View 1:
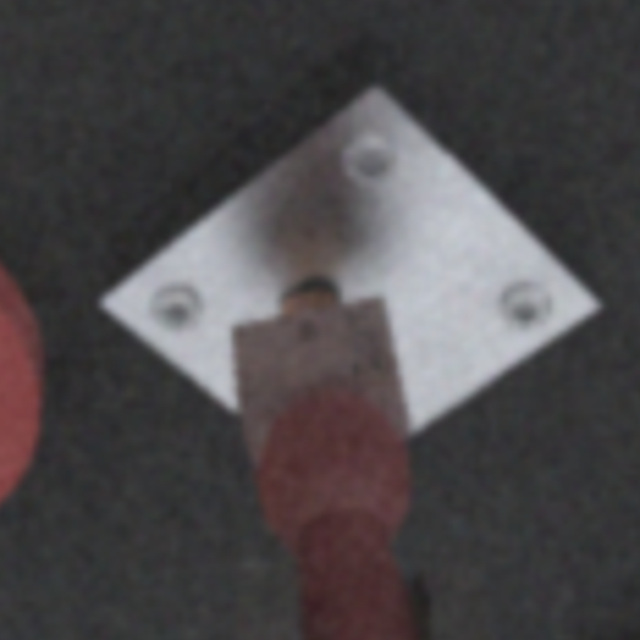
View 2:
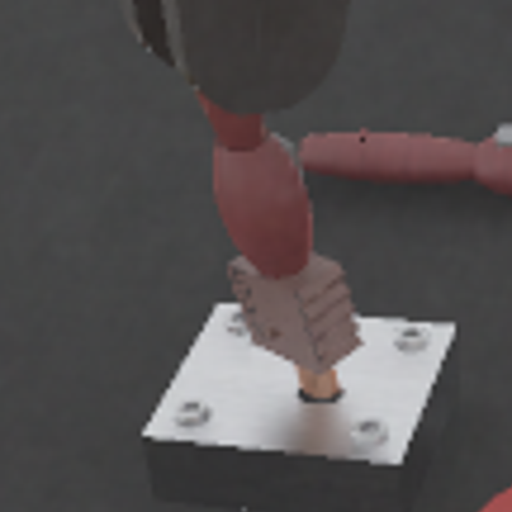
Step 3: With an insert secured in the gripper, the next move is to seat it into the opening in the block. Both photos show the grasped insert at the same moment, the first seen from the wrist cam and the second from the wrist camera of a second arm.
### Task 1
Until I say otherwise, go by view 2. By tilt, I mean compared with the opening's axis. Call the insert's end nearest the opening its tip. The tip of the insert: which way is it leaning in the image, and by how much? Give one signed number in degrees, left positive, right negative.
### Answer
-9°
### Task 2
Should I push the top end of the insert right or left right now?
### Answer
Right
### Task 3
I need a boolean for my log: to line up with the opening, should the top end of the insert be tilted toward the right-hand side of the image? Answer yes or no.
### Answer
yes
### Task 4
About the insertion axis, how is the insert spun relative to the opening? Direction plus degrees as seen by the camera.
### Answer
CW 32°
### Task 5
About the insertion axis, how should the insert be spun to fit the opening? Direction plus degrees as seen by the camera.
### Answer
CCW 32°
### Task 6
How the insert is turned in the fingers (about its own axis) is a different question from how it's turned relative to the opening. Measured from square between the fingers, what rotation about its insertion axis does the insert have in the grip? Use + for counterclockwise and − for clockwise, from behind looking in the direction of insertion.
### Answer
14°
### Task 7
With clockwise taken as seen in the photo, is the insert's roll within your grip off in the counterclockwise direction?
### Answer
Yes
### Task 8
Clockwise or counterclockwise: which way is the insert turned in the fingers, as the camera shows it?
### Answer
counterclockwise
